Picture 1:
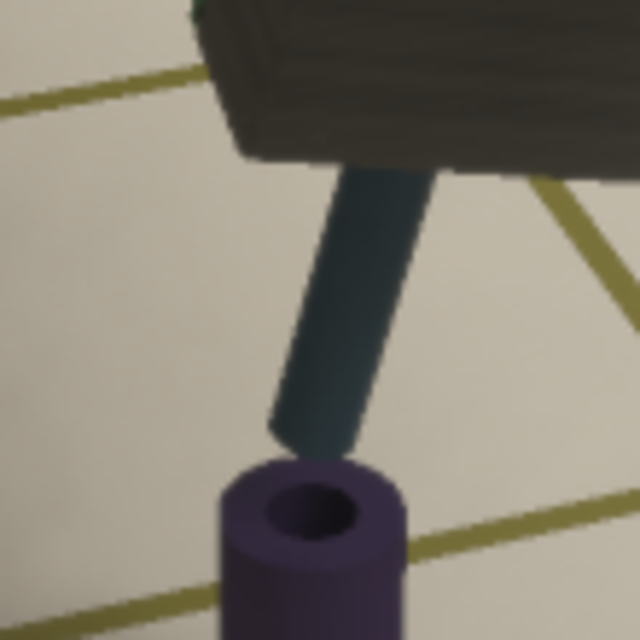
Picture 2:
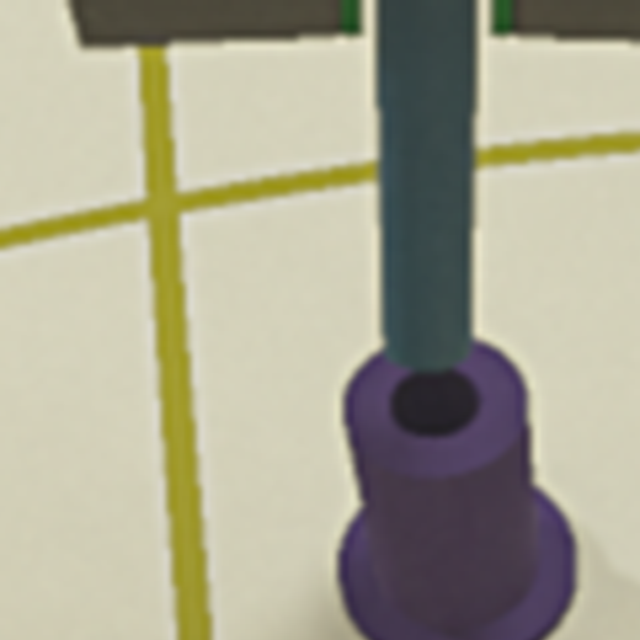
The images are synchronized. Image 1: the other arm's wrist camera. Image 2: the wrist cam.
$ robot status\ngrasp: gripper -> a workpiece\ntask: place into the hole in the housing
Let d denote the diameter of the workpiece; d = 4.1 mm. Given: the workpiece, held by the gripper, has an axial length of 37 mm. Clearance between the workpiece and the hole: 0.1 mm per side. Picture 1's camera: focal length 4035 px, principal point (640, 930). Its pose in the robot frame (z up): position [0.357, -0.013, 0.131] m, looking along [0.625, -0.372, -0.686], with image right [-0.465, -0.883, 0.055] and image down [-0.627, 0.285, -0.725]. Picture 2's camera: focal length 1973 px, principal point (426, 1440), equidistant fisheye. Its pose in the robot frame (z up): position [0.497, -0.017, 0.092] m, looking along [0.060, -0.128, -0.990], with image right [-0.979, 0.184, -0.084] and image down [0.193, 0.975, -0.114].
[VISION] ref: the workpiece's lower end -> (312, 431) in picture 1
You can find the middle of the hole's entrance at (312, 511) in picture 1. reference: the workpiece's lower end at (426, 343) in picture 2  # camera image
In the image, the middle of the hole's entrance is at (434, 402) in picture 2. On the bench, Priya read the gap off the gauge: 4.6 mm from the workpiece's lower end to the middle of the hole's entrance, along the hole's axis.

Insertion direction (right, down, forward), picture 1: [-0.05, 0.73, 0.69]
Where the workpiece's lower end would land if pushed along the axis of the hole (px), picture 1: (312, 511)
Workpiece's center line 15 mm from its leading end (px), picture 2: (426, 65)
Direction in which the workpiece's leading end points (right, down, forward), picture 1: [-0.28, 0.69, 0.67]
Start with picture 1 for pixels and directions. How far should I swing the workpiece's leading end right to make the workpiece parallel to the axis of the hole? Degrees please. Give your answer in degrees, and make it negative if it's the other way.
13
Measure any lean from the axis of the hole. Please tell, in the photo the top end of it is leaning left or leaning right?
right
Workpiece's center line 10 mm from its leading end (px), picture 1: (363, 256)
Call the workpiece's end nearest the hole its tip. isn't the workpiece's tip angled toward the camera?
no
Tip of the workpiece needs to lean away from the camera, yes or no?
No
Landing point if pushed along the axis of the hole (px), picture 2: (434, 401)
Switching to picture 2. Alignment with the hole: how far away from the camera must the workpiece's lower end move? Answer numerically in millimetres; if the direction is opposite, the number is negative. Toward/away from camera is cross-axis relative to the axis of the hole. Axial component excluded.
0
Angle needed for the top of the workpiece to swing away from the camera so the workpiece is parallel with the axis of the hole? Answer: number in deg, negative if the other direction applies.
-12
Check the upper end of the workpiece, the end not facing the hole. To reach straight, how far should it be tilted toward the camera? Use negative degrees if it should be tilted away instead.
12°
